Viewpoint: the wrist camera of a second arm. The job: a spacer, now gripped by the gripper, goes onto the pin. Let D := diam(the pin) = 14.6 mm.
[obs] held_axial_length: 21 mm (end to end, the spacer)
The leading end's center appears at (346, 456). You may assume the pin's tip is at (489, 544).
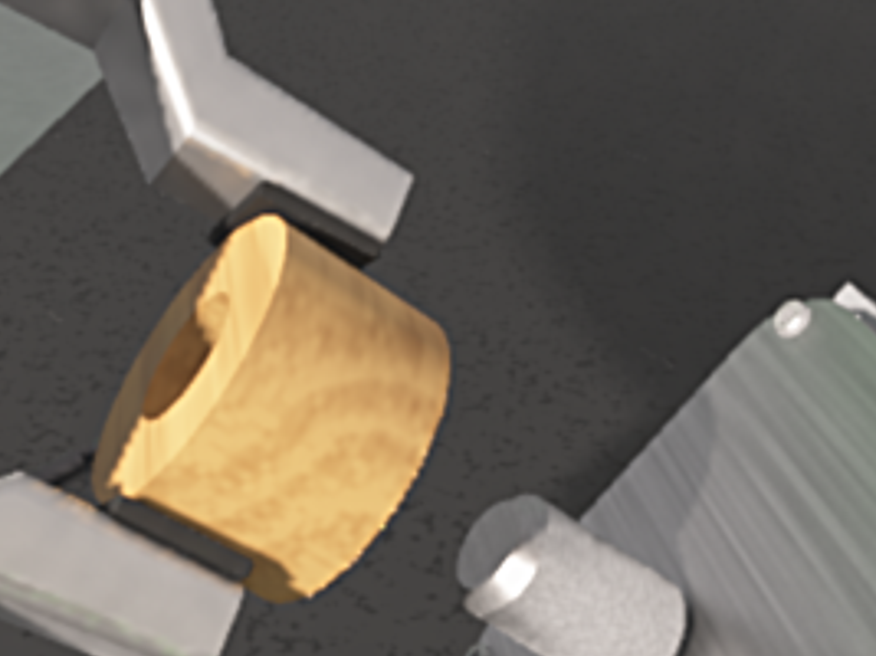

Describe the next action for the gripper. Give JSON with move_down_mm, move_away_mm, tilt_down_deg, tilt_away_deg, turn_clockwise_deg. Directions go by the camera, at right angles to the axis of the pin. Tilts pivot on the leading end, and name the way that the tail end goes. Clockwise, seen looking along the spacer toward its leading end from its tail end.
{"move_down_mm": -0.2, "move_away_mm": -0.3, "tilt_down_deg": 0, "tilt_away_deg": 0, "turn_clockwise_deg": 0}
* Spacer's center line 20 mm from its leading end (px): (193, 361)
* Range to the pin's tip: 17.2 cm
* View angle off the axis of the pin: 61°
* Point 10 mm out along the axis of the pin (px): (417, 499)
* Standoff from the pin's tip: 1.9 cm
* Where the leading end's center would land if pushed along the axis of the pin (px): (487, 545)
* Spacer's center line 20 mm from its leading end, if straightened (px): (193, 361)
